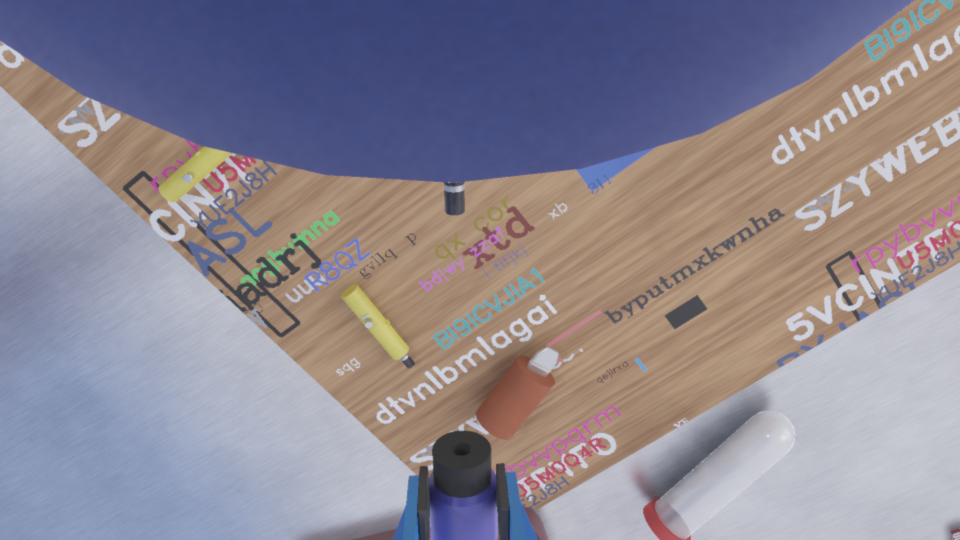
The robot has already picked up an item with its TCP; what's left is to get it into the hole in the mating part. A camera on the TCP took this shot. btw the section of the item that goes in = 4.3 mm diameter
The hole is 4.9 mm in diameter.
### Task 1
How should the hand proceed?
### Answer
It's lined up and straight, so slide it straight in.
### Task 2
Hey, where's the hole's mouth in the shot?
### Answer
(461, 449)
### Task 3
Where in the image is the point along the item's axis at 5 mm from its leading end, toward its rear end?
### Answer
(454, 189)
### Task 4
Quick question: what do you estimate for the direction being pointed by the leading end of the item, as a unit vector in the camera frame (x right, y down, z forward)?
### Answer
[0.01, 0.90, 0.44]
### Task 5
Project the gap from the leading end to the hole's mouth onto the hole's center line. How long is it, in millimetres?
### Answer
63.9 mm
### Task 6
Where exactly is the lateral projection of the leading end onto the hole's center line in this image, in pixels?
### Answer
(454, 211)
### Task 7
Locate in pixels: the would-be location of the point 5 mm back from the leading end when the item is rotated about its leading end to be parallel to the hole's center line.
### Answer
(454, 189)
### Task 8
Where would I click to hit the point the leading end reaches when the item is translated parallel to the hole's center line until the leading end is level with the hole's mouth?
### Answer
(461, 449)
